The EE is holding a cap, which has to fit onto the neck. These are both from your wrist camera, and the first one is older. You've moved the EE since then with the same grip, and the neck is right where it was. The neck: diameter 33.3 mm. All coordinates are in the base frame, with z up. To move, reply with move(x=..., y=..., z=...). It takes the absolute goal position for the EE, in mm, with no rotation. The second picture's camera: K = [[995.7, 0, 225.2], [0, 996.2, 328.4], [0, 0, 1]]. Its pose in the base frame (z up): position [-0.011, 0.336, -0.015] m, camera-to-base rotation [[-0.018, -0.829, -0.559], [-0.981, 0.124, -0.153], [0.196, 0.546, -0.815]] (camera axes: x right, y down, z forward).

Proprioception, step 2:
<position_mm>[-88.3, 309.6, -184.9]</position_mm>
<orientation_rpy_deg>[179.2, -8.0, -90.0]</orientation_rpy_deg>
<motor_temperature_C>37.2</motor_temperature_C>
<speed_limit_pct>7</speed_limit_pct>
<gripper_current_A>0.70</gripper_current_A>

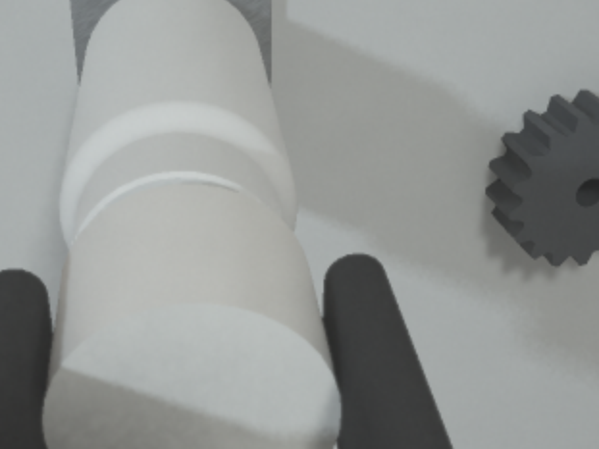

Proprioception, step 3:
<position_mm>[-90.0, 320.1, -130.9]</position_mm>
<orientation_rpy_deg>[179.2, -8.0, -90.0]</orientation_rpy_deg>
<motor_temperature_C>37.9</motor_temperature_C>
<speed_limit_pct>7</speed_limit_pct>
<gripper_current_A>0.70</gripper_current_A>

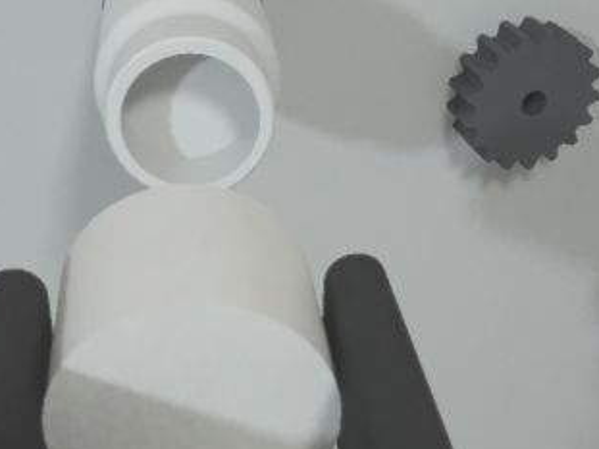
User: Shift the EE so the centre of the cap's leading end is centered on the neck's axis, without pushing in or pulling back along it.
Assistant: move(x=-85.4, y=317.9, z=-130.6)

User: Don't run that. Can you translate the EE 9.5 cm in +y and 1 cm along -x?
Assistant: move(x=-100.0, y=415.1, z=-130.9)
